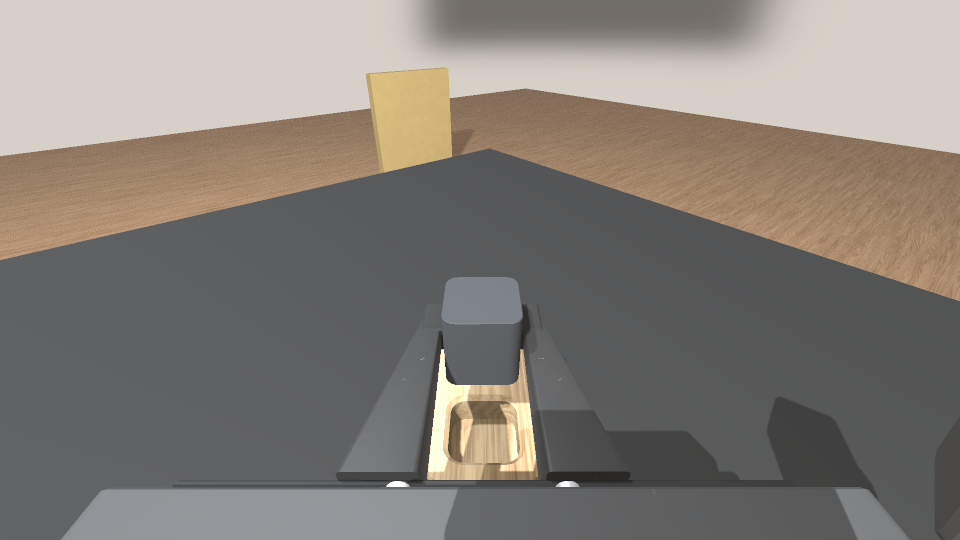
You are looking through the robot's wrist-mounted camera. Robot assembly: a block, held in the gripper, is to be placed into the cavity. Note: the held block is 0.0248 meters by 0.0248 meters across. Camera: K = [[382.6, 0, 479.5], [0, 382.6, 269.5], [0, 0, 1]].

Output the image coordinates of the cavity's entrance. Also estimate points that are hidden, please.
(483, 426)
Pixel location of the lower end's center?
(482, 358)
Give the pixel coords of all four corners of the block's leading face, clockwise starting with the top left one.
(450, 334), (514, 334), (519, 385), (444, 385)
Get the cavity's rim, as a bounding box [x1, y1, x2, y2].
[446, 398, 521, 460]
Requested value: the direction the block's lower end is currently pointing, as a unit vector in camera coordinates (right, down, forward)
[0.00, 0.84, 0.54]
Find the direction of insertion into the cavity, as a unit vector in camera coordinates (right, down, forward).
[0.01, 0.84, 0.54]
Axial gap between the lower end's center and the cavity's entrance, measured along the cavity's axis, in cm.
4.28 cm
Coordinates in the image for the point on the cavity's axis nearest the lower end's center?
(483, 353)
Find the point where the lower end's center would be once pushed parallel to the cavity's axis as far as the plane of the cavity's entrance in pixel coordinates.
(482, 431)
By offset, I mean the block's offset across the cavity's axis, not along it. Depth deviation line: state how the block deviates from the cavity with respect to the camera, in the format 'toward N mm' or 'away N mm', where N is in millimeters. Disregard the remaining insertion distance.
toward 2.2 mm
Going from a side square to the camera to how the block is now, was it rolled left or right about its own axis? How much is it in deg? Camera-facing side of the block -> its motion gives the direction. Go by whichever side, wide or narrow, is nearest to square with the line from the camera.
0°
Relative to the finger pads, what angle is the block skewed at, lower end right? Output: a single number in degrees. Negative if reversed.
0
